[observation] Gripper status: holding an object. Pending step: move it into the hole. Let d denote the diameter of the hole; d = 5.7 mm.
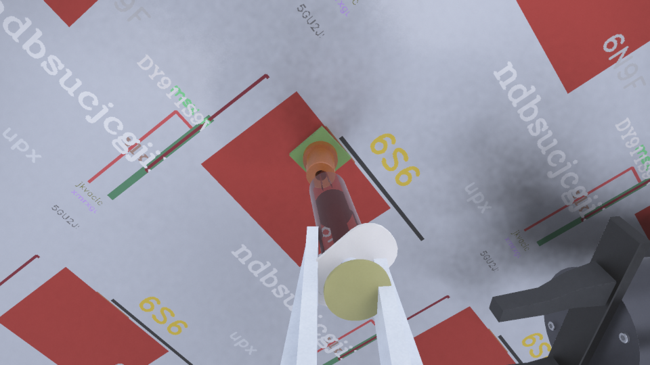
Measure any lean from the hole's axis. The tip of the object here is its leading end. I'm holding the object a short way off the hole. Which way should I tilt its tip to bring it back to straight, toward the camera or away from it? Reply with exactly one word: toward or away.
toward

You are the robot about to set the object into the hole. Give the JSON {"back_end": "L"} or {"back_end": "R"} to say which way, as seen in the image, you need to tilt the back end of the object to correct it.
{"back_end": "L"}

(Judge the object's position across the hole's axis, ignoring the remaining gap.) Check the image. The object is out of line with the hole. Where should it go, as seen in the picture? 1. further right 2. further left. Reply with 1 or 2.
2
